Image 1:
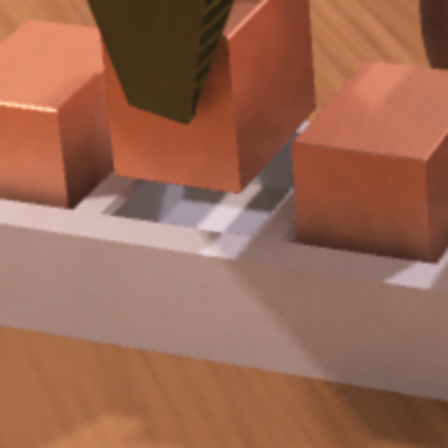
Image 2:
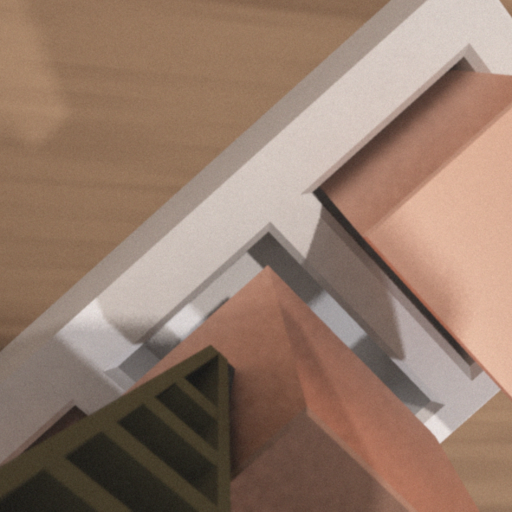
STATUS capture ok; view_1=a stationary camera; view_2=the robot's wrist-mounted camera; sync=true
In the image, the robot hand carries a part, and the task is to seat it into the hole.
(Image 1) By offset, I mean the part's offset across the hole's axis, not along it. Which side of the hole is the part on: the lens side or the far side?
the lens side
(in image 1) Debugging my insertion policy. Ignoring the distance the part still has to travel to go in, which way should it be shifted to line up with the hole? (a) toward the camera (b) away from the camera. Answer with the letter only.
b
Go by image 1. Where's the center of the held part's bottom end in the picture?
(218, 142)
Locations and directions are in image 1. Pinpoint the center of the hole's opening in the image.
(221, 174)
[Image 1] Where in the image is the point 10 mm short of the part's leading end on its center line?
(214, 104)
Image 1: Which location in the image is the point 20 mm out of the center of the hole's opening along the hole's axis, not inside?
(214, 98)
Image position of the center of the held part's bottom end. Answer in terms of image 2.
(283, 417)
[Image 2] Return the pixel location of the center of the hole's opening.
(283, 389)
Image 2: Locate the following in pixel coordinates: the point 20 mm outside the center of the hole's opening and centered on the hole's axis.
(301, 462)
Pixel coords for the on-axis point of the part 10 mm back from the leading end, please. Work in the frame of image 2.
(292, 456)
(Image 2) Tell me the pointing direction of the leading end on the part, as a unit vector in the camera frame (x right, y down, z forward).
[-0.16, -0.20, 0.97]
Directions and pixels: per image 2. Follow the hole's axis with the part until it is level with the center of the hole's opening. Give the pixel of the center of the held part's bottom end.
(277, 387)
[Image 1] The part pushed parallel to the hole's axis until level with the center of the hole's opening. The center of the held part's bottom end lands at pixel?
(221, 177)
